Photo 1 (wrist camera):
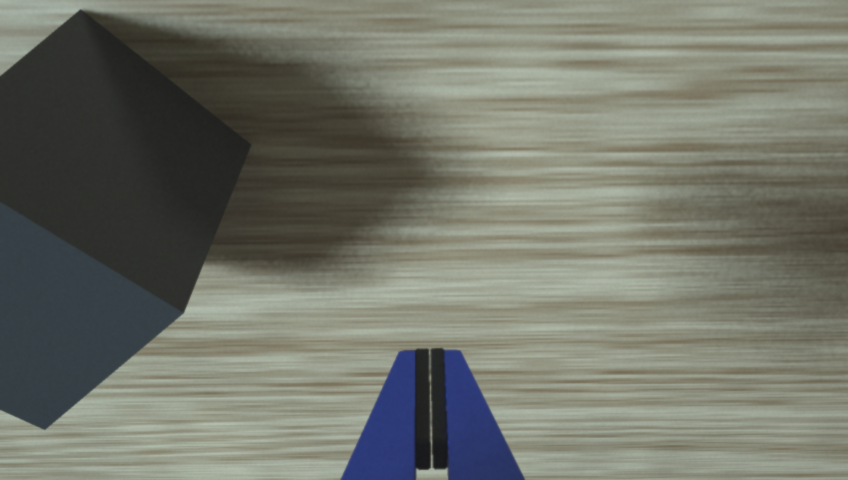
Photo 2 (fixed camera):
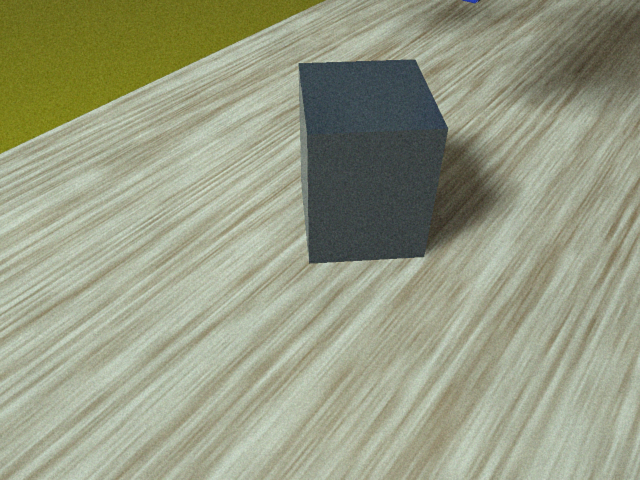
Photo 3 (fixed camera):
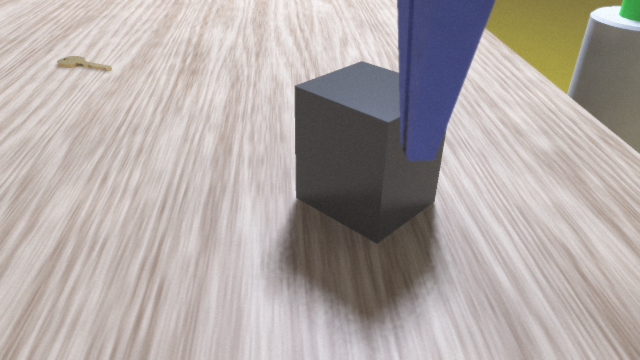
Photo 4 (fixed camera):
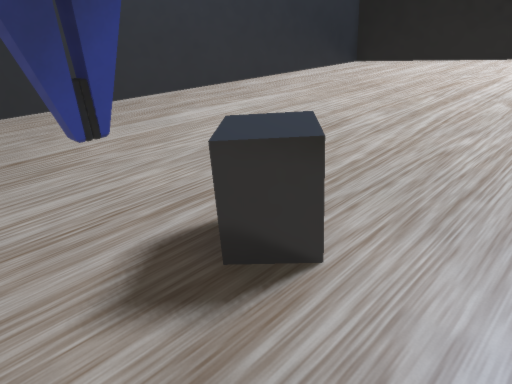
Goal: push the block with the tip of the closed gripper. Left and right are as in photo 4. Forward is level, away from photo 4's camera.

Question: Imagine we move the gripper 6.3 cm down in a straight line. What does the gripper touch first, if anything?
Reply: Nothing
